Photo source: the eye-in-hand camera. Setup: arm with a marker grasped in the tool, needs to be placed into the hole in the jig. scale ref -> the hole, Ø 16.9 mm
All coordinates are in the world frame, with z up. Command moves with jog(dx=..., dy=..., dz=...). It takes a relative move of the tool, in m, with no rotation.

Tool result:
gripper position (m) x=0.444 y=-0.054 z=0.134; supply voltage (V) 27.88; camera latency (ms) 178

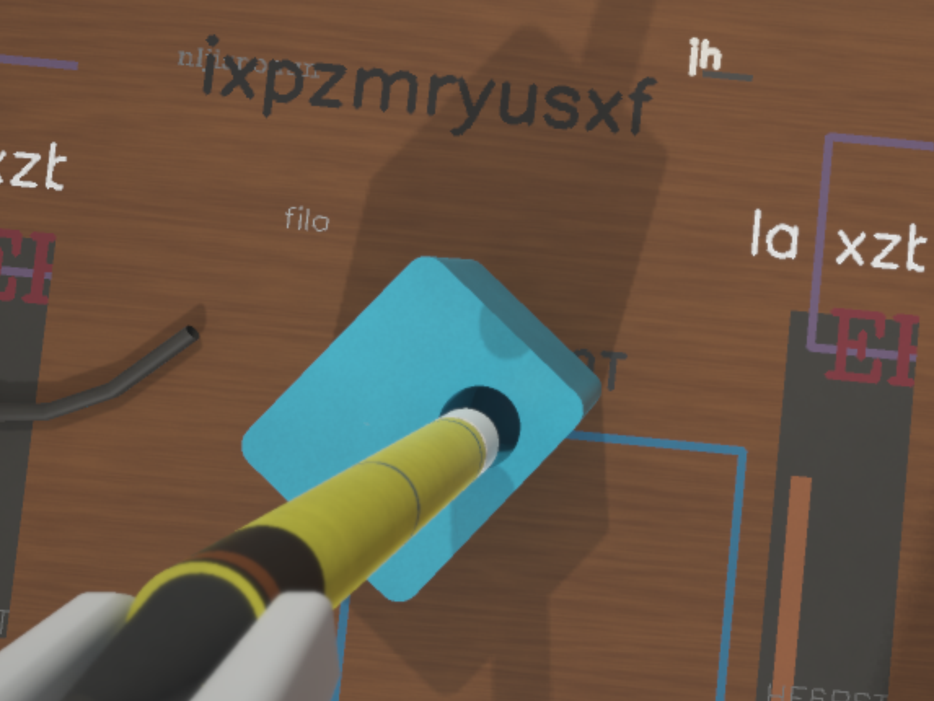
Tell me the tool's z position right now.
0.134 m
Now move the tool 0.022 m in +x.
jog(dx=0.022, dy=0.000, dz=0.000)
